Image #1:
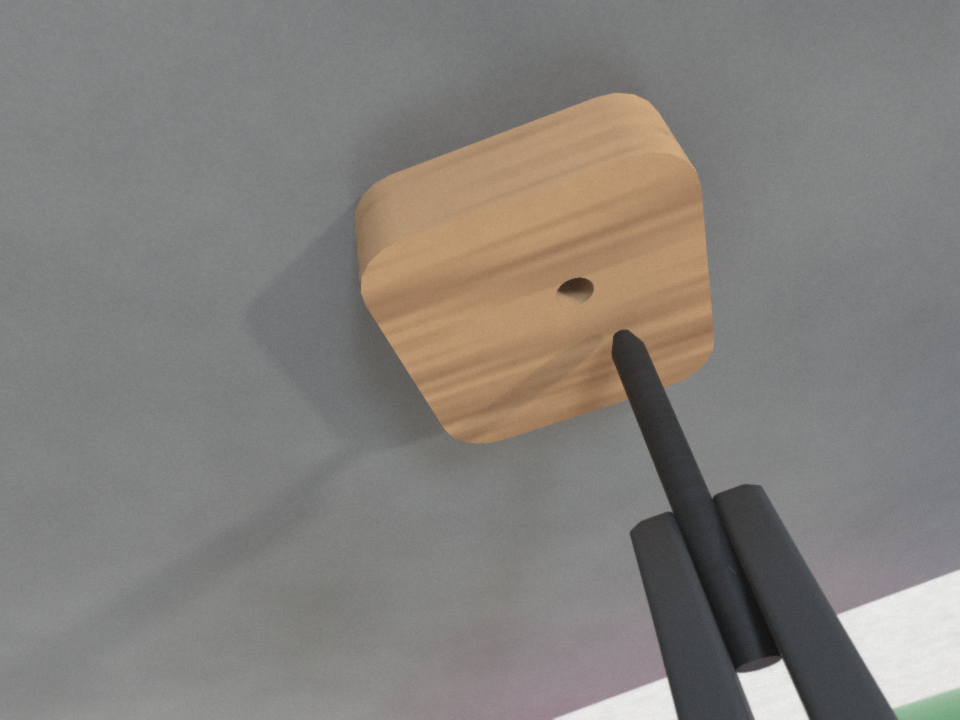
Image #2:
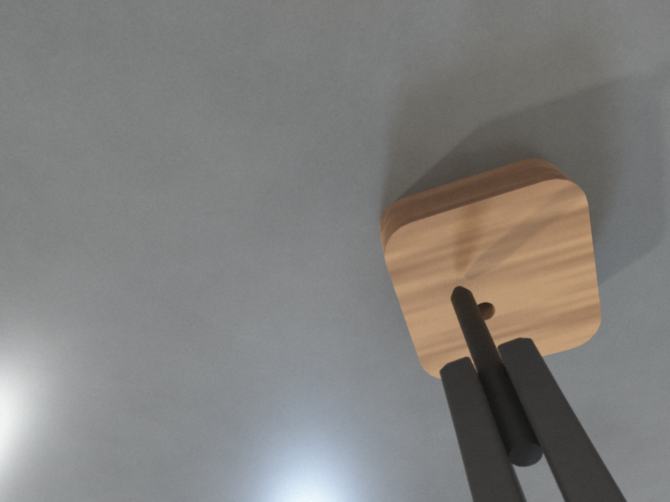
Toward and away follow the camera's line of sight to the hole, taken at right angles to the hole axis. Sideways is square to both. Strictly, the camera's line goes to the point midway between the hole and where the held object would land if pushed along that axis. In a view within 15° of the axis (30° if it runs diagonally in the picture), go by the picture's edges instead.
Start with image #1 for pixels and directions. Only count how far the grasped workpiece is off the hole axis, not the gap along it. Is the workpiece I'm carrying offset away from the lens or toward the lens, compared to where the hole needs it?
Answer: It's offset away from the lens.
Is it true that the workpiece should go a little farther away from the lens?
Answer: No
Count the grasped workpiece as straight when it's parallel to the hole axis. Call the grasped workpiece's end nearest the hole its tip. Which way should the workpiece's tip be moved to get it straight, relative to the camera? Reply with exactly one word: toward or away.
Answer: away
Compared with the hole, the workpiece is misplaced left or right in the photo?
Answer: Right
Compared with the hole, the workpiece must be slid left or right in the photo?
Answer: Left
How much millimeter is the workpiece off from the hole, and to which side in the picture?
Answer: 4.4 mm to the right
